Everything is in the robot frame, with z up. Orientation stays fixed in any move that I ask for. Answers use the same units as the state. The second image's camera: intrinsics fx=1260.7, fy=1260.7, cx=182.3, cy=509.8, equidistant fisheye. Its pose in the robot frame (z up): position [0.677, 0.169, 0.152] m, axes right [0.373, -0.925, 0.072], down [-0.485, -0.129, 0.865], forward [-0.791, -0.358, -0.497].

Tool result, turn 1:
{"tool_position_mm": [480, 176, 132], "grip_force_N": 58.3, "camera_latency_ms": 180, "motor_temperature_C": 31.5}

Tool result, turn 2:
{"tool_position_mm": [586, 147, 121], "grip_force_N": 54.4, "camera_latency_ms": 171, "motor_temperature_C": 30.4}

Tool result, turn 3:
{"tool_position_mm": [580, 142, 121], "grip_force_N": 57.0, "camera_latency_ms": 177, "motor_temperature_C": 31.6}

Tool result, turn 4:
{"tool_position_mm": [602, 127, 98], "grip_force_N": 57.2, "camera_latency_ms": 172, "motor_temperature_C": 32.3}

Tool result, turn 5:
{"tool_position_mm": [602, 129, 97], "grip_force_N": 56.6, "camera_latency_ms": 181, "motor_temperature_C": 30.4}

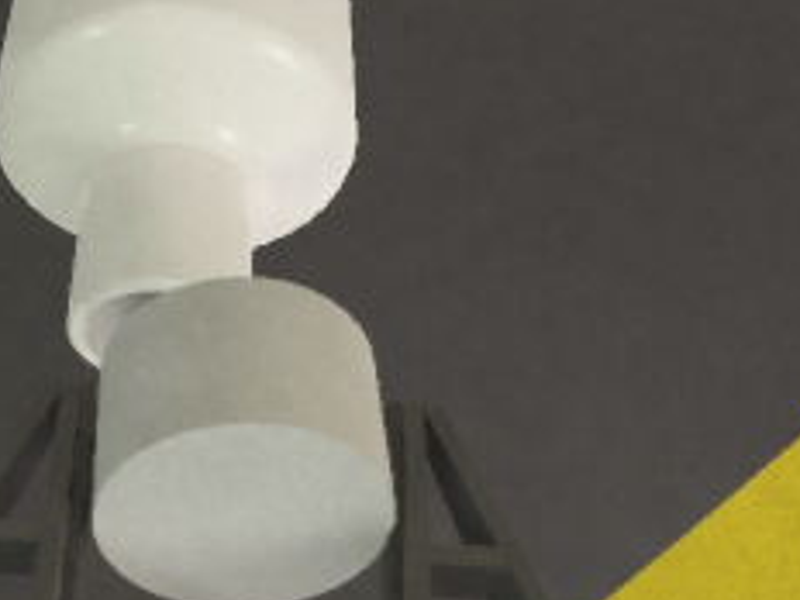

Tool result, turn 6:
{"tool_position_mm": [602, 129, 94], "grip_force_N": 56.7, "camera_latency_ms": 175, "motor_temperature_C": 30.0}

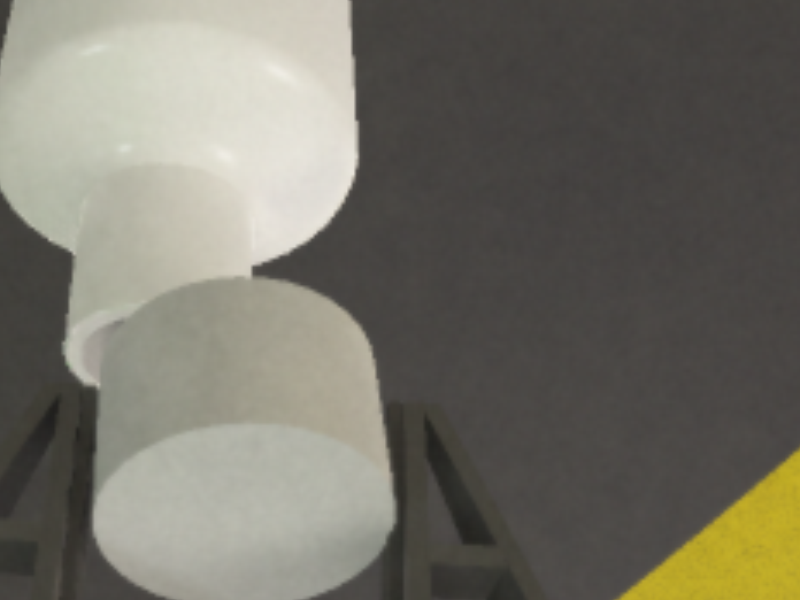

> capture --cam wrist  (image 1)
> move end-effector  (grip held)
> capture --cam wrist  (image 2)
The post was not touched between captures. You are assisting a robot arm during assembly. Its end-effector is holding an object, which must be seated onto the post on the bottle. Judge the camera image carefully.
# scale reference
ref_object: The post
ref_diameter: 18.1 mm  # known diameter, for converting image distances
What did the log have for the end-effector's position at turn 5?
[602, 129, 97]
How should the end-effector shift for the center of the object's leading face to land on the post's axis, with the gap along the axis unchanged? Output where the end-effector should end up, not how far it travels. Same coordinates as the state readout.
[586, 131, 92]
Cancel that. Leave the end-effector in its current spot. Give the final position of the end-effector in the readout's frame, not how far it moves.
[602, 129, 94]
